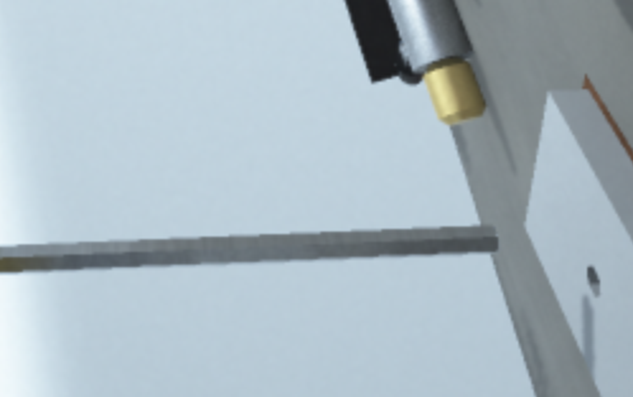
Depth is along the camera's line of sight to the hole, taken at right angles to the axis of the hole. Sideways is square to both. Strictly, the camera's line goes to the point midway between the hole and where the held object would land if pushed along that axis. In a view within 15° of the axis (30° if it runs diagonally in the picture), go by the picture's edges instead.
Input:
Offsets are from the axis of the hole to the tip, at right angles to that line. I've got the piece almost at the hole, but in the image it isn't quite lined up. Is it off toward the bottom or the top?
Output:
top
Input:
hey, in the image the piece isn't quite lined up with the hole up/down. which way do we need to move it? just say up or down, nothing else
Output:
down
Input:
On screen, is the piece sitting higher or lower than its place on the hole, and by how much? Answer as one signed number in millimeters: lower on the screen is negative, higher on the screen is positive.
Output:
+4.9 mm
